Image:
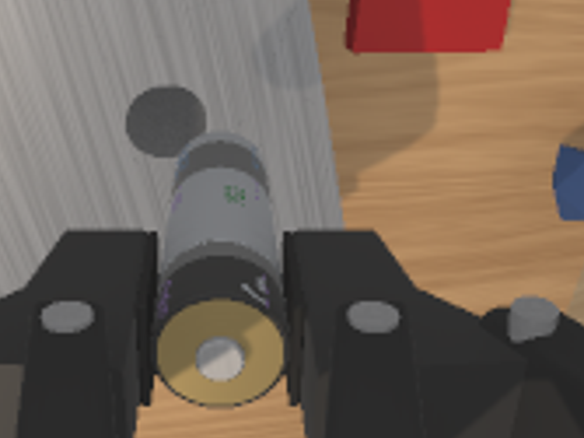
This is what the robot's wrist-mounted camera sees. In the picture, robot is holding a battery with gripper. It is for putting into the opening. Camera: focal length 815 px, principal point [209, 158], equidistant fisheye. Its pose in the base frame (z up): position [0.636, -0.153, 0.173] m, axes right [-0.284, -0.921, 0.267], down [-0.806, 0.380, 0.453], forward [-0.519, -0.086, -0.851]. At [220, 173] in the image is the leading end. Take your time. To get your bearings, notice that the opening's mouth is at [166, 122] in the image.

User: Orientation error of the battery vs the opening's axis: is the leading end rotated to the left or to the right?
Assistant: right
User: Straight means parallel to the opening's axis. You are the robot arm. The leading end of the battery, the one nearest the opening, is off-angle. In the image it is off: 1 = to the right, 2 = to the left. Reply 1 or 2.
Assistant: 1
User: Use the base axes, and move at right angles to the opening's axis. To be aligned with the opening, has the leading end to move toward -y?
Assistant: no
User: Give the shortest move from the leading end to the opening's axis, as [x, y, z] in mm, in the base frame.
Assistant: [-0.7, 7.0, -1.0]
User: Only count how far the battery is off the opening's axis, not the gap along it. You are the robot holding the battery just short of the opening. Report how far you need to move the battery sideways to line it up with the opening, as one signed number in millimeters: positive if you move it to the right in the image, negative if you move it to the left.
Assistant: -7.0 mm
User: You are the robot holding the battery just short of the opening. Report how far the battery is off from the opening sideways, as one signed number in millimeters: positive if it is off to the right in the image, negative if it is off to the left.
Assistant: +7.0 mm
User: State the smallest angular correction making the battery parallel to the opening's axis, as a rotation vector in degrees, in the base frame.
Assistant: [5, -11, 2]
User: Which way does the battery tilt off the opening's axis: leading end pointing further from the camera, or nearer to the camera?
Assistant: further
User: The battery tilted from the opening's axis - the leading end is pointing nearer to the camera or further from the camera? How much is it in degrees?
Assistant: 11° further
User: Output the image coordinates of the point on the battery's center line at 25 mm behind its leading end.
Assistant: [220, 245]
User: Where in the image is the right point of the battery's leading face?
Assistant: [265, 165]
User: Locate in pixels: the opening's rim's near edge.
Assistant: [157, 86]
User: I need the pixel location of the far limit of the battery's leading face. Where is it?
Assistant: [228, 214]
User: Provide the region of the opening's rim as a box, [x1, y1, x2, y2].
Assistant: [125, 85, 207, 158]
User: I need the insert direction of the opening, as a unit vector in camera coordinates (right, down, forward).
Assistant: [-0.13, -0.49, 0.86]
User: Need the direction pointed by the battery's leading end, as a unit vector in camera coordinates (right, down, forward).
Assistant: [0.01, -0.35, 0.94]
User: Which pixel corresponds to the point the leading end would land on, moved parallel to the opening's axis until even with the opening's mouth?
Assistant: [202, 107]
